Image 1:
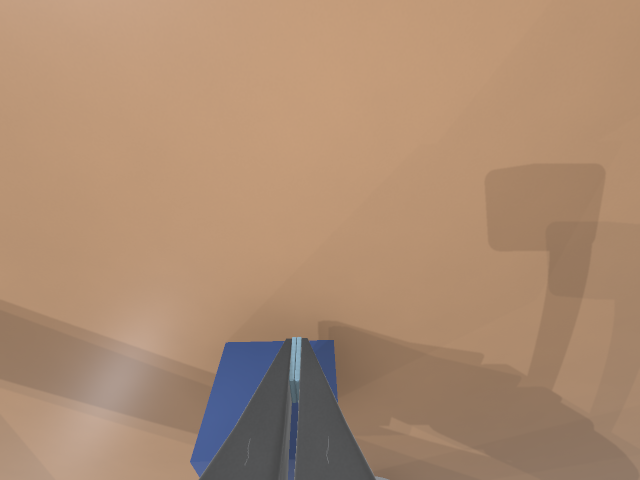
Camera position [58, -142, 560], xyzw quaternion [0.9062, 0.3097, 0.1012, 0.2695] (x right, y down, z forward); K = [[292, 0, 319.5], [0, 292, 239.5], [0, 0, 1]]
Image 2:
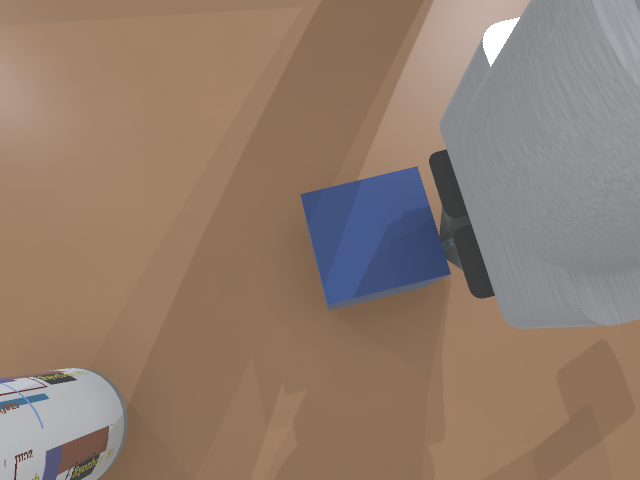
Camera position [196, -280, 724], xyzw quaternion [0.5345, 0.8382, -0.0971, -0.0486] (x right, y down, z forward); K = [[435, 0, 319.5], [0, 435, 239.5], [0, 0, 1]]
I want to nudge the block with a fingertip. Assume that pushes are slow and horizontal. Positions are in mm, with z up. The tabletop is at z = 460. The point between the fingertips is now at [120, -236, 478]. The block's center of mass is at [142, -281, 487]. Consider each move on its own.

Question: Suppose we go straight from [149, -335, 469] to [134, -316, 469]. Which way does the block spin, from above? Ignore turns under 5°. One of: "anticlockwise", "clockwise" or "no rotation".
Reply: clockwise

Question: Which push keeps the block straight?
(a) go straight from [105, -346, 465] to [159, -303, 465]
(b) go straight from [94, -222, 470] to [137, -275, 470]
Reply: (b)

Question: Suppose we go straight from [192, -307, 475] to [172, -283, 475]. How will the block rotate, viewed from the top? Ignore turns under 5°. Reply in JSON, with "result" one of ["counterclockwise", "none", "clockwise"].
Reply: {"result": "counterclockwise"}

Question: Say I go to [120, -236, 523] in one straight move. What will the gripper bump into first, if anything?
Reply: Nothing

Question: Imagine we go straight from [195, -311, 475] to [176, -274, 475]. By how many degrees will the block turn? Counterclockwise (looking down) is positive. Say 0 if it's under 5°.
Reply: 24

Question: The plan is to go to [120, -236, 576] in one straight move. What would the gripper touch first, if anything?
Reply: Nothing

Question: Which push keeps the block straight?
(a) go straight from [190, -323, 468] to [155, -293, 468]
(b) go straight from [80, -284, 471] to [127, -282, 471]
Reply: (a)
